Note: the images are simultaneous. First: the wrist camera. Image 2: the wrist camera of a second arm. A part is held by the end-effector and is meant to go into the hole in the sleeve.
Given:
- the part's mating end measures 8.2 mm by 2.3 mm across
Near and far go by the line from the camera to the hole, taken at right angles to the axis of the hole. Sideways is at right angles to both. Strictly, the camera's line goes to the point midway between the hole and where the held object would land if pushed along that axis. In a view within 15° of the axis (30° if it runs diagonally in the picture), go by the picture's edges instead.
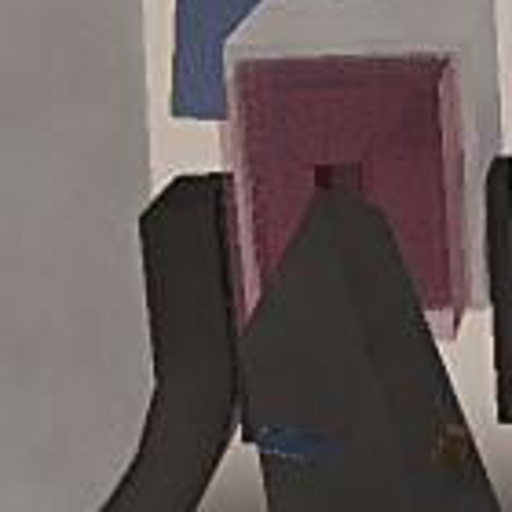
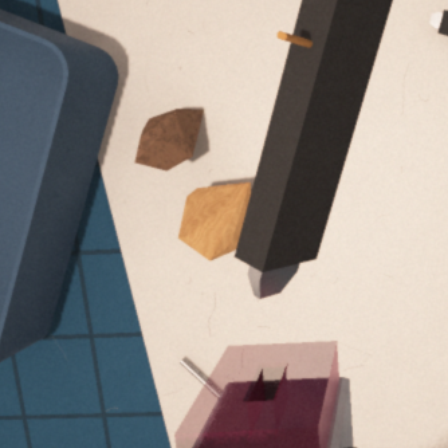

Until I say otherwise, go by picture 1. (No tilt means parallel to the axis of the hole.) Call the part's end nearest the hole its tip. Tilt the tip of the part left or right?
Right
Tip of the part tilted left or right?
Left
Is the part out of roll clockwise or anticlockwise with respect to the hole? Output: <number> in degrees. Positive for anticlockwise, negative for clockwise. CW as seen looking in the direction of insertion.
-30
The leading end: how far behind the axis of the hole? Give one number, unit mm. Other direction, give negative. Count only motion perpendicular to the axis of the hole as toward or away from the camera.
-3.6
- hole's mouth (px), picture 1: [338, 221]
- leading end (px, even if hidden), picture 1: [302, 238]
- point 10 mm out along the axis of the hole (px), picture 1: [309, 278]
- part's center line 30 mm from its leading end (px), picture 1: [359, 447]
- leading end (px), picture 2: [267, 294]
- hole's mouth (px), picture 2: [267, 380]
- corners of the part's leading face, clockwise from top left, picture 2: [253, 295], [274, 289], [280, 293], [260, 299]
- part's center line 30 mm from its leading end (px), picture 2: [324, 92]
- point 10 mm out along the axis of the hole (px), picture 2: [260, 315]
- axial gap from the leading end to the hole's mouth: 11.4 mm
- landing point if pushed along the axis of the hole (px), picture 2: [274, 366]
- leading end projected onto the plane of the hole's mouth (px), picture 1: [337, 176]
